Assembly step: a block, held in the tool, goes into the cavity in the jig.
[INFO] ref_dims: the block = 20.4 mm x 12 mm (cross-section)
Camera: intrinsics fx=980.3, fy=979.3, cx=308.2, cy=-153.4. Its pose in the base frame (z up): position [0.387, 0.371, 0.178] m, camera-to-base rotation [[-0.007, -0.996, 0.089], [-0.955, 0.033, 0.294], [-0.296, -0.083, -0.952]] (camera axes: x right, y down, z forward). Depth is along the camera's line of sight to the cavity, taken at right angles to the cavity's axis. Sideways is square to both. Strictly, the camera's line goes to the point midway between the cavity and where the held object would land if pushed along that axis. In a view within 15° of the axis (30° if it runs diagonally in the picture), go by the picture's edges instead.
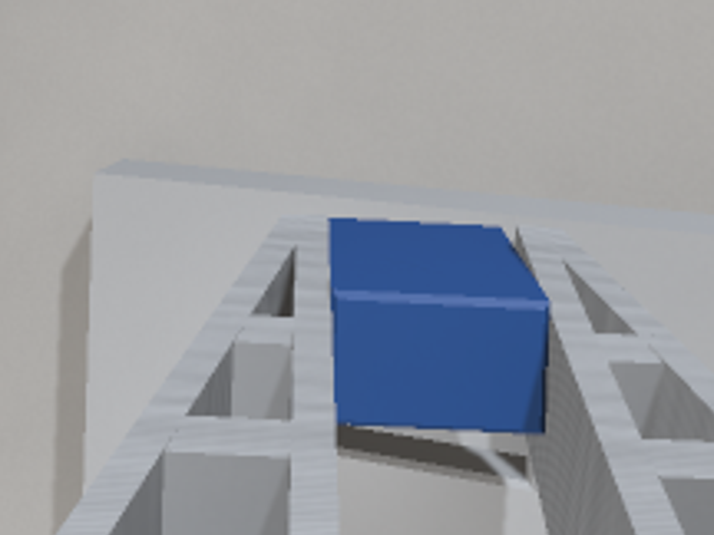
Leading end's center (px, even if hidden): x=409, y=273
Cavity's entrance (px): x=428, y=402
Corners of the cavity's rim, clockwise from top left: x=336, y=325, x=527, y=352, x=527, y=484, x=334, y=449
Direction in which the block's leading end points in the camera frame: [-0.01, 0.08, 1.00]
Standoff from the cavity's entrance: 5.2 mm
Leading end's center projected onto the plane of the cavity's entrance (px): x=417, y=258

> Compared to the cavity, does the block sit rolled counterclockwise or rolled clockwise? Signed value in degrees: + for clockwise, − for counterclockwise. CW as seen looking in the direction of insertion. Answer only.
+2

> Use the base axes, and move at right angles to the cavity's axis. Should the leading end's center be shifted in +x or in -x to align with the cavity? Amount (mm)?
16.5 mm -x

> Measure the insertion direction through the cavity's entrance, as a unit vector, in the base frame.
[0.00, 0.00, -1.00]

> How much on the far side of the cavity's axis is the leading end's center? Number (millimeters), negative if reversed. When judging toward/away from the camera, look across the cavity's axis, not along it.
-14.3

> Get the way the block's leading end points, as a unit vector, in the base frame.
[0.01, 0.31, -0.95]

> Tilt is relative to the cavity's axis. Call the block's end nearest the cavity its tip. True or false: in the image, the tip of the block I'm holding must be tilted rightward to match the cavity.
True

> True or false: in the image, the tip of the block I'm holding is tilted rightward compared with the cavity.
False

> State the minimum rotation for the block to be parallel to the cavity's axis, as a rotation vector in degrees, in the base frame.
[-18, 1, 0]
